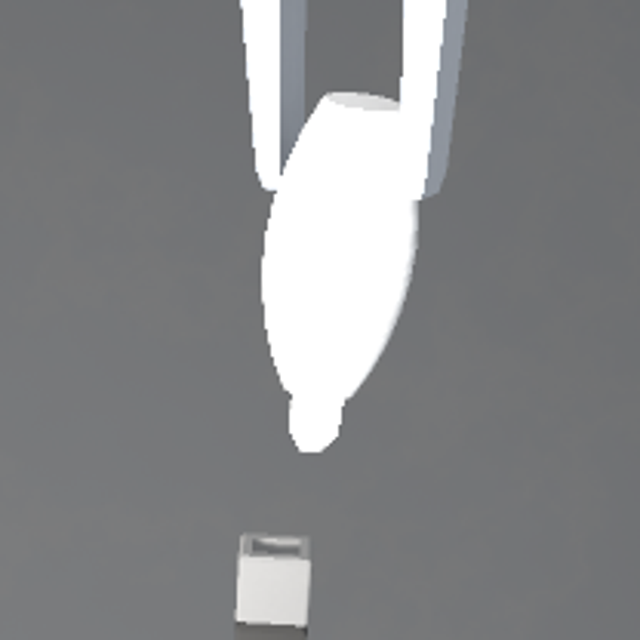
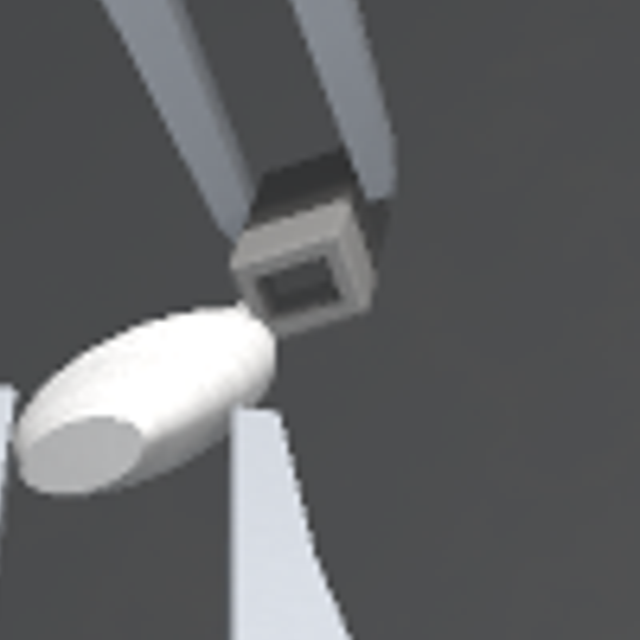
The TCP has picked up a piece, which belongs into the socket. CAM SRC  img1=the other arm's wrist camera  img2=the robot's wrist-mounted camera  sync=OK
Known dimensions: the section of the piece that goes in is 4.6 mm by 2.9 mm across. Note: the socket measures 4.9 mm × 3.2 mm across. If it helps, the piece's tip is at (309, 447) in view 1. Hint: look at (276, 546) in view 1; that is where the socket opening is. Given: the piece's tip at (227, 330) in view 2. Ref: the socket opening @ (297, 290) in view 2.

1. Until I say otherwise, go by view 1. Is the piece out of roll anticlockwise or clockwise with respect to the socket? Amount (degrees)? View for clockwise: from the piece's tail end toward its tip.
2° anticlockwise

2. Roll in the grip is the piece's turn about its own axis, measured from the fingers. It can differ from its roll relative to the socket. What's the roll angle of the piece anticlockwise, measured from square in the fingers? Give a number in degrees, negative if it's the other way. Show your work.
Across its tip, its midline runs from (299, 446) to (319, 449)
Square in the fingers, that would run from (300, 444) to (318, 451)
So it's rolled about 25° anticlockwise
Final answer: 25

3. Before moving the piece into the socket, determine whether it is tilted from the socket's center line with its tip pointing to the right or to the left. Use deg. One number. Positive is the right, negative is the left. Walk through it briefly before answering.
Tip at (309, 447)
30 mm back along its center line: (355, 147)
If it were straight, that would be at (332, 130)
The difference has a component of 24.2 px to the right
At about 11.61 px/mm, that's 24.2 / 11.61 = 2.1 mm
Its tail end leans asin(2.1 / 30) = 4° that way, so its tip points to the left
Final answer: -4

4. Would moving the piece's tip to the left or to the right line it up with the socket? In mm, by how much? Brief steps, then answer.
Tip at (309, 447), socket at (276, 546)
Gap along the axis ≈ 11.9 mm
Pushed straight in, it lands at (301, 556)
Its miss has a component of 26.1 px to the right
Scale that way ≈ 9.84 px/mm
Offset = 26.1 / 9.84 = 2.7 mm
Final answer: 2.7 mm left

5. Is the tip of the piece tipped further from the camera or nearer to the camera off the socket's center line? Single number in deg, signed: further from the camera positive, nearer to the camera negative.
8

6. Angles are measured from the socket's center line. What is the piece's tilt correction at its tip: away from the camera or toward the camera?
The tip needs 8° toward the camera.

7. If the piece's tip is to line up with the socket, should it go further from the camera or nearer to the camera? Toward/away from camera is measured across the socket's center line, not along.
Further
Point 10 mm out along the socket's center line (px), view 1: (281, 456)
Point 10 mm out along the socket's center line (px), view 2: (283, 337)
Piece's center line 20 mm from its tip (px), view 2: (147, 398)
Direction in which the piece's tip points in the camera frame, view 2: [0.24, -0.23, 0.94]
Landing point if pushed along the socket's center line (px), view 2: (247, 274)
